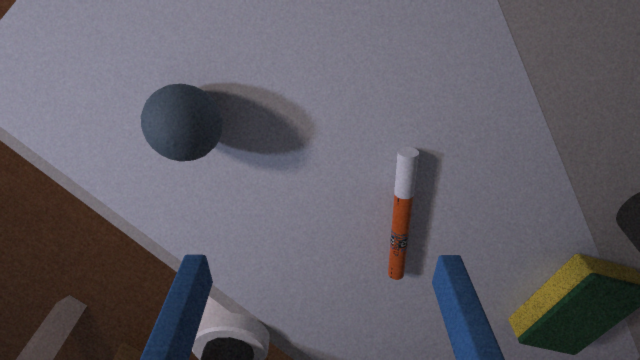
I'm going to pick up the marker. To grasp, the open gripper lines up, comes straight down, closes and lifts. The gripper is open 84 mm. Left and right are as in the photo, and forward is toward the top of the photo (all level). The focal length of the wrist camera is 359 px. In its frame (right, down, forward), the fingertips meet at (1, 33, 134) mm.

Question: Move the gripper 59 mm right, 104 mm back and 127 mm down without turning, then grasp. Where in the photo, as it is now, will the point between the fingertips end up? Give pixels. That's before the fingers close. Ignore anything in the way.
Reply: (393, 236)

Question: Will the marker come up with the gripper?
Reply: No
